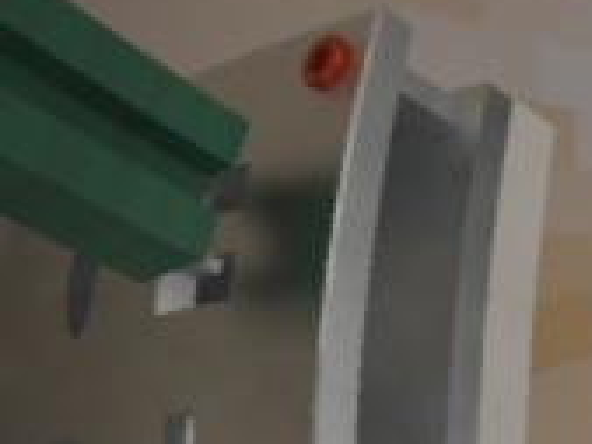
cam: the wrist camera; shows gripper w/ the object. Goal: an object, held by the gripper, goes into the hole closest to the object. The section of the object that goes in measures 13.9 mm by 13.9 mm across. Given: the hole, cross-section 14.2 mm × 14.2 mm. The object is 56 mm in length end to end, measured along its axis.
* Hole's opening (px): (199, 239)
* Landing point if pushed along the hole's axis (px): (240, 222)
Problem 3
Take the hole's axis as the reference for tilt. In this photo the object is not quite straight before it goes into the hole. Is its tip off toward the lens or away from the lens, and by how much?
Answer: Toward the lens, 11°
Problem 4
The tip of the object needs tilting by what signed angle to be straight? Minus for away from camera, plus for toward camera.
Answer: -11°
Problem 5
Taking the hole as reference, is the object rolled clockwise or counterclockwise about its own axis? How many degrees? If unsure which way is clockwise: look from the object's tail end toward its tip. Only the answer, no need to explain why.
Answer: 0 degrees
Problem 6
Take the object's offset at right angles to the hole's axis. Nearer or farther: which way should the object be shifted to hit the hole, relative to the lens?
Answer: Farther
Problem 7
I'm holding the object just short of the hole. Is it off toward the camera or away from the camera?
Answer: It's off toward the camera.
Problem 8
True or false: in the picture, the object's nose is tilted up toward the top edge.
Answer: False
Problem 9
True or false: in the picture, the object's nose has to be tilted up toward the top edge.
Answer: True
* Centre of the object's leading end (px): (195, 205)
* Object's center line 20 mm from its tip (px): (36, 115)
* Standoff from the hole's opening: 6.4 mm
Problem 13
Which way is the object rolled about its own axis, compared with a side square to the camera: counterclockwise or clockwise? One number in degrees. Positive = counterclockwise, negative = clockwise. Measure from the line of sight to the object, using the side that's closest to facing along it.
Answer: 22
